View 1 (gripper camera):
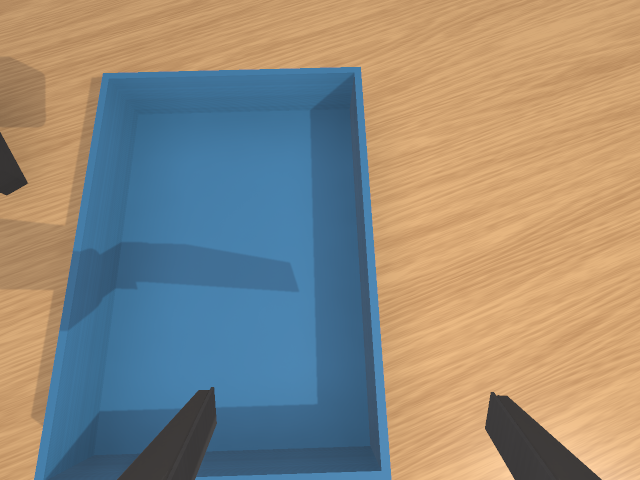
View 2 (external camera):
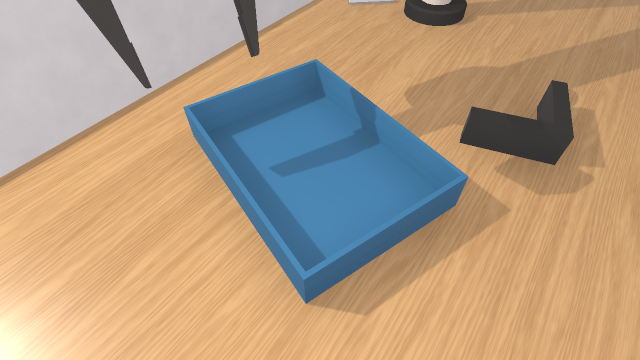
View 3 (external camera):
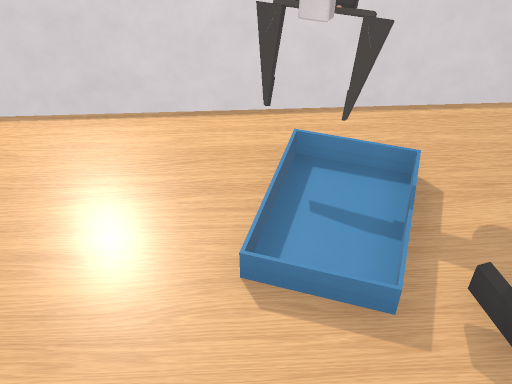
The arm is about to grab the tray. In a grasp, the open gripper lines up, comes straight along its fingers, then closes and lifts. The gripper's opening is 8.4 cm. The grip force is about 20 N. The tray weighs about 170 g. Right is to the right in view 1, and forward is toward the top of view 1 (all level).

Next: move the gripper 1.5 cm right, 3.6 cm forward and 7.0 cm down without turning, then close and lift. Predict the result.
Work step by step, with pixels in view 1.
Open fingertips: (287, 305) and (444, 307)
Their height above the table: 1.7 cm
Way in: clear.
The fingers overlap it by 2.6 cm from their tips.
Width at the pads: 0.4 cm
Once gripped, the pads press on it head-on.
Weight: about 170 g
Center of mass: (236, 255)
The pads can hold that.
Answer: It's held firmly, and lifts cleanly.
